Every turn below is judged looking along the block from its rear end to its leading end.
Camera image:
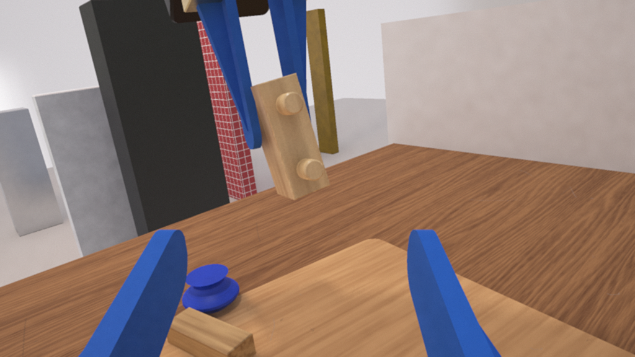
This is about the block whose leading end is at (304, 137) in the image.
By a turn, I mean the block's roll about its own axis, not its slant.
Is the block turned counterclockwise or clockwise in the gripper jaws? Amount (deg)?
7° clockwise

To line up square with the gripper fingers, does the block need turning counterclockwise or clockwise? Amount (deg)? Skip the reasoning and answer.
7° counterclockwise
